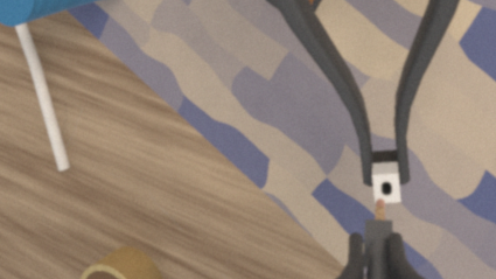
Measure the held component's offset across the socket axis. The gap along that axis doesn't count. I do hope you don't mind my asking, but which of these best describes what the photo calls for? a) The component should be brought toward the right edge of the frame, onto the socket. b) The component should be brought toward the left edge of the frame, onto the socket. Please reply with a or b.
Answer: a

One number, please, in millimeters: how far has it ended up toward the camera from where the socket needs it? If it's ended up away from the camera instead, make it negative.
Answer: -4 mm
